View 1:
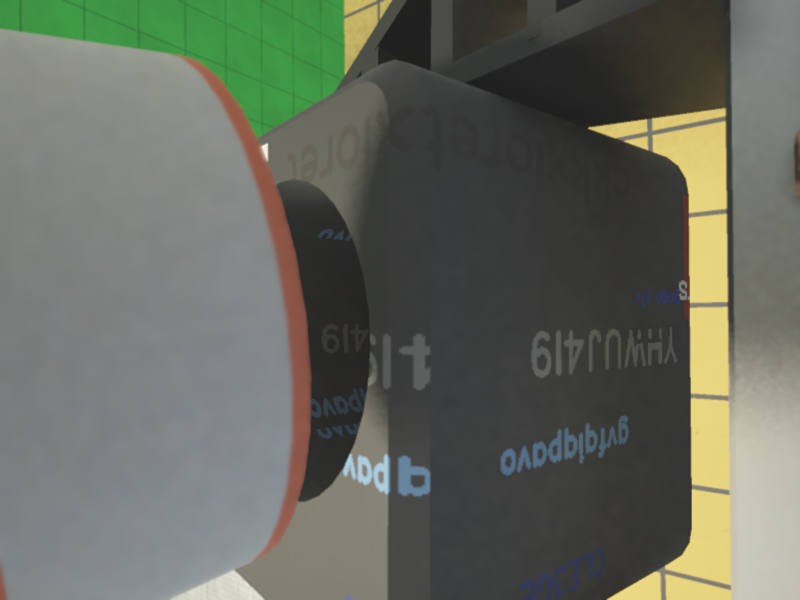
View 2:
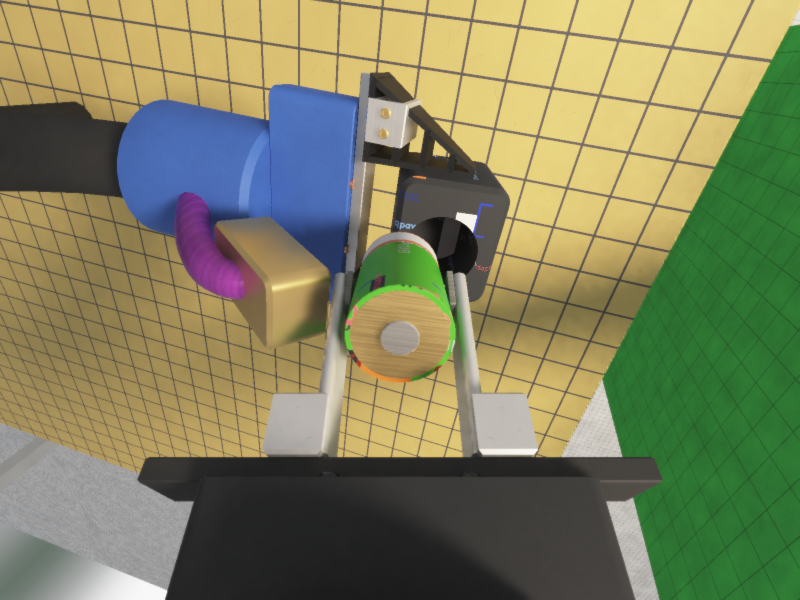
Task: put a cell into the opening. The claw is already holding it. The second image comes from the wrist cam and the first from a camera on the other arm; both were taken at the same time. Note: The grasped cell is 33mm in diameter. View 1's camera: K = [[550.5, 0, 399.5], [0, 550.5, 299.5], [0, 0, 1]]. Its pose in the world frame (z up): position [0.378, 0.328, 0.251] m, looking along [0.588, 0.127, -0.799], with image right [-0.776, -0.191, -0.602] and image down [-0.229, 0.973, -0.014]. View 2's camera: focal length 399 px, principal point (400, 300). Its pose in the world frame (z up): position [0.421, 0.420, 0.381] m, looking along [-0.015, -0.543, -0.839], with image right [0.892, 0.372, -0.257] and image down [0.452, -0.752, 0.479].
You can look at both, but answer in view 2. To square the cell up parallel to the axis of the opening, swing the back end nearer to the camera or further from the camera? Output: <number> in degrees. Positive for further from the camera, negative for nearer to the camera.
8
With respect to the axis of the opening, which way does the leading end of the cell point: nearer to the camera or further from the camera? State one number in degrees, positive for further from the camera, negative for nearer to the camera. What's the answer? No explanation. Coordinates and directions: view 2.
8
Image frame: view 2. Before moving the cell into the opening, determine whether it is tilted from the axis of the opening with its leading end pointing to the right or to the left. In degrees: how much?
left, 1 degree
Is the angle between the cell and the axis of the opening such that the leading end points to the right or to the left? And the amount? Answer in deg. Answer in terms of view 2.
left, 1 degree
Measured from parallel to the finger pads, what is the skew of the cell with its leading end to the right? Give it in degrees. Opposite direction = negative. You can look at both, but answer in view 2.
0
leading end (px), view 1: (191, 314)
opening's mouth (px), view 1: (279, 338)
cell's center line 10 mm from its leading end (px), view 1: (17, 339)
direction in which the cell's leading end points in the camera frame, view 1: [0.77, -0.13, 0.63]
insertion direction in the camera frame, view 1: [0.79, 0.02, 0.62]
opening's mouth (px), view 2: (439, 253)
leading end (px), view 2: (399, 268)
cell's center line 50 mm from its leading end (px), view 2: (399, 320)
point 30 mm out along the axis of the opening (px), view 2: (445, 285)
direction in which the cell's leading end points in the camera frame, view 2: [0.00, -0.40, 0.92]
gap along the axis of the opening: 16 mm
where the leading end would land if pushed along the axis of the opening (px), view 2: (400, 253)
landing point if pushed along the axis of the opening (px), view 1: (374, 314)
